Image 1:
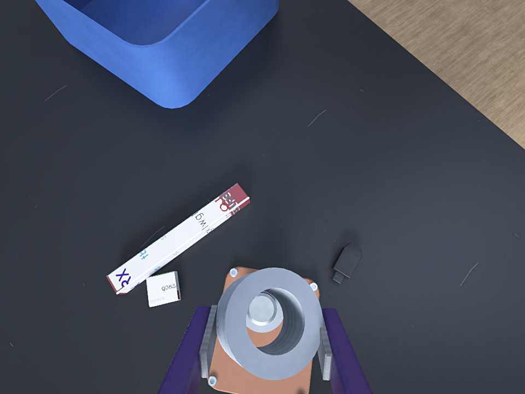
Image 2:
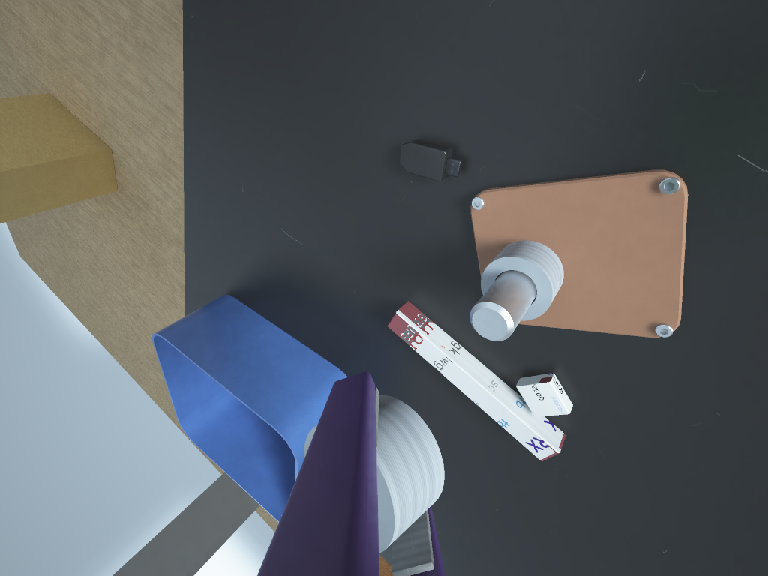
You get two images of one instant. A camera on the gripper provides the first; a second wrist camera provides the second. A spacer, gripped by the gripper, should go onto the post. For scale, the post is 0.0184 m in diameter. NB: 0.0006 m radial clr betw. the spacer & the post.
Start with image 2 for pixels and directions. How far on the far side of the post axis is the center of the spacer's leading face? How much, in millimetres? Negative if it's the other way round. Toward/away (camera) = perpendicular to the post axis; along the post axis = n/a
0.1
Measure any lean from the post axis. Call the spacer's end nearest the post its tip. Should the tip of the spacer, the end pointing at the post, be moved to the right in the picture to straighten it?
No
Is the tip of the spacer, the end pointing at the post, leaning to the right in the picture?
Yes
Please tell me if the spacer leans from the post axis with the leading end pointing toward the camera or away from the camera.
Away
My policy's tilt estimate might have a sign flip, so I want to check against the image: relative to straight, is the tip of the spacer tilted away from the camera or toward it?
The tip is tilted away from the camera.
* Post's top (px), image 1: (261, 309)
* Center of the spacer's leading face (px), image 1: (258, 317)
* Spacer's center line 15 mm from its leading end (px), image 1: (271, 319)
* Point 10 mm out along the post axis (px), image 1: (261, 309)
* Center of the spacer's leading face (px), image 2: (396, 450)
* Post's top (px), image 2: (489, 324)
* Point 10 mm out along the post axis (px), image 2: (479, 337)
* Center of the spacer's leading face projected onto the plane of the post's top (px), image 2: (489, 324)
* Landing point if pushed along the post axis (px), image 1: (261, 309)
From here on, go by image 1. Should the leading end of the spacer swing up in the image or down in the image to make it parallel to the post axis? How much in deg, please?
Up, 2°
